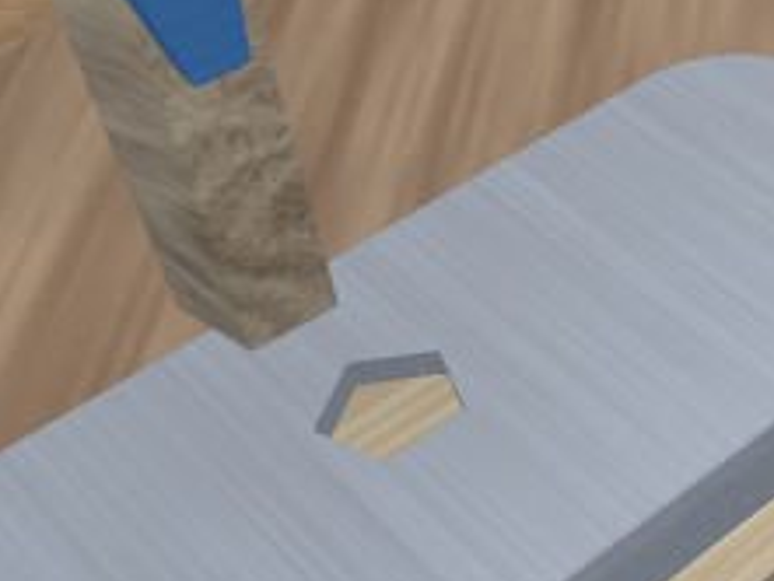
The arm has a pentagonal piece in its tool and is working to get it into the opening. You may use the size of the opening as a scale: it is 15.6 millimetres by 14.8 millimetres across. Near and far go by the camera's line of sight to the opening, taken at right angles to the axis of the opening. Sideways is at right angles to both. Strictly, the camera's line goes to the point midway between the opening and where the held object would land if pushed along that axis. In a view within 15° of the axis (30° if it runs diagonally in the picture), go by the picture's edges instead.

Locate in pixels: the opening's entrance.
(390, 402)
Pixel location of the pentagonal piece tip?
(263, 292)
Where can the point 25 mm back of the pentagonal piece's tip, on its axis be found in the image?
(208, 128)
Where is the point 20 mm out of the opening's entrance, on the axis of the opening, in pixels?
(338, 268)
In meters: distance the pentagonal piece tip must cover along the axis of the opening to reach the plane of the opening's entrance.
0.0125 m
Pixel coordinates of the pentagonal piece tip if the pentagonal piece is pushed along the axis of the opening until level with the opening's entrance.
(299, 373)
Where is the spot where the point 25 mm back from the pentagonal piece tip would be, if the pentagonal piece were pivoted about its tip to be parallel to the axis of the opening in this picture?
(178, 101)
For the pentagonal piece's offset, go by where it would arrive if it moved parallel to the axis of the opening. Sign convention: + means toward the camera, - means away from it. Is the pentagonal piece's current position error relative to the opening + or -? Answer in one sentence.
The error is -.
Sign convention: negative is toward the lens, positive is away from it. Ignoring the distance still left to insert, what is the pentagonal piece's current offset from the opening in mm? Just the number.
8.8
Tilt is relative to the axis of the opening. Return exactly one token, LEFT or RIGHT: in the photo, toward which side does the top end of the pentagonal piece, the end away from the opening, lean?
RIGHT
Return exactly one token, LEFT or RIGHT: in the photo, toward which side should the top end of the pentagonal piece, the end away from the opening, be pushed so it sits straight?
LEFT
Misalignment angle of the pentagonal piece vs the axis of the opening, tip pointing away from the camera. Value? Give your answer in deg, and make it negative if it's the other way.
11
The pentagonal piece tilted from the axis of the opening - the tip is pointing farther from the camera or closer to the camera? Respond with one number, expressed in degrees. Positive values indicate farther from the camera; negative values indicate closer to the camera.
11
